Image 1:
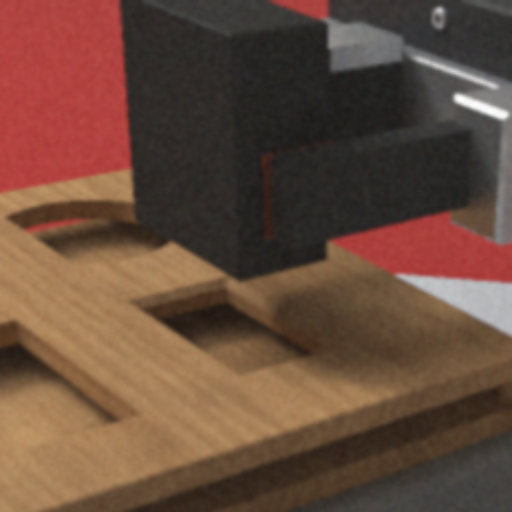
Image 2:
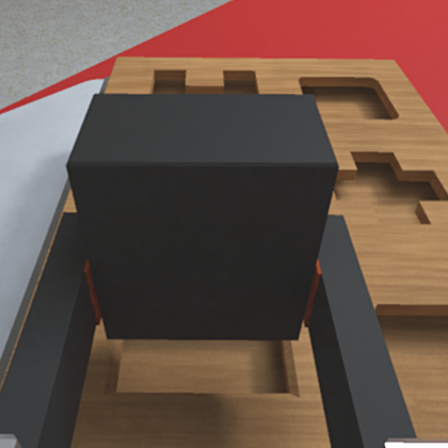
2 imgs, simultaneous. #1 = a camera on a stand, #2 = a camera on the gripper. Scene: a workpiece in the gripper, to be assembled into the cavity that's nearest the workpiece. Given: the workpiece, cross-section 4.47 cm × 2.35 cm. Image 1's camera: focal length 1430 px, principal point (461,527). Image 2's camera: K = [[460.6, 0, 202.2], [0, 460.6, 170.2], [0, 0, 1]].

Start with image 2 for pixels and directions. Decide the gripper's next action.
It's lined up and straight, so guide it straight in.
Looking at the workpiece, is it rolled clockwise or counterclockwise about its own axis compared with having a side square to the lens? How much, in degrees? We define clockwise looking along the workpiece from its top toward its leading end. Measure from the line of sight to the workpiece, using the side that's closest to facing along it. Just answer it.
0 degrees
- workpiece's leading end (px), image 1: (228,241)
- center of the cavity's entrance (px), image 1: (233,322)
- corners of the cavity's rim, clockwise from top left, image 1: (137,301), (226,279), (334,343), (242,370)
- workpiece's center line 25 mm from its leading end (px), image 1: (225,133)
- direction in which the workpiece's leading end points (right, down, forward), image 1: [-0.05, 0.84, 0.53]
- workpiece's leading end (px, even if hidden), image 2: (202,299)
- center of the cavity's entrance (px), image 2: (202,344)
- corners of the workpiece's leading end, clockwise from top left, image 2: (123,263), (283,264), (295,340), (109,338)
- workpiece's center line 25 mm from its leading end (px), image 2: (202,230)
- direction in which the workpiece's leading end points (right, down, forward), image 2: [0.00, 0.78, 0.62]
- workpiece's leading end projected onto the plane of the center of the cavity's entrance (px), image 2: (202,342)
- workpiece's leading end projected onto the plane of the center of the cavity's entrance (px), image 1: (231,322)
